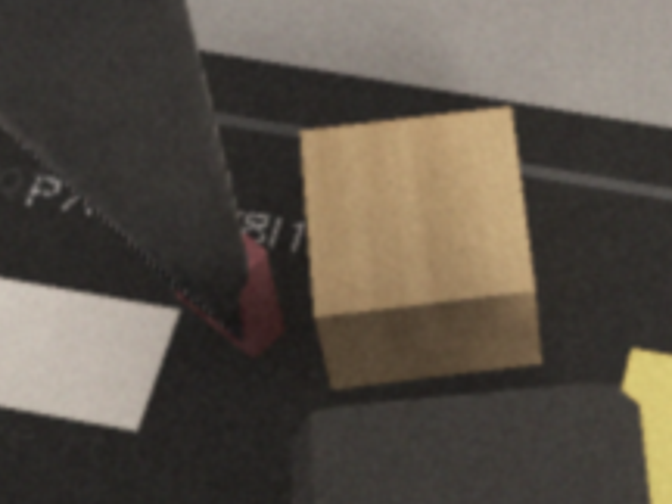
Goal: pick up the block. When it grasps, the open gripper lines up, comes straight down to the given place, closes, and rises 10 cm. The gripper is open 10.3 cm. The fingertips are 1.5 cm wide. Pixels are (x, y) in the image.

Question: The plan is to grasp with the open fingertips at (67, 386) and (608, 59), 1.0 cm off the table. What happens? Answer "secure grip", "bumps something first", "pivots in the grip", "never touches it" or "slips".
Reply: secure grip
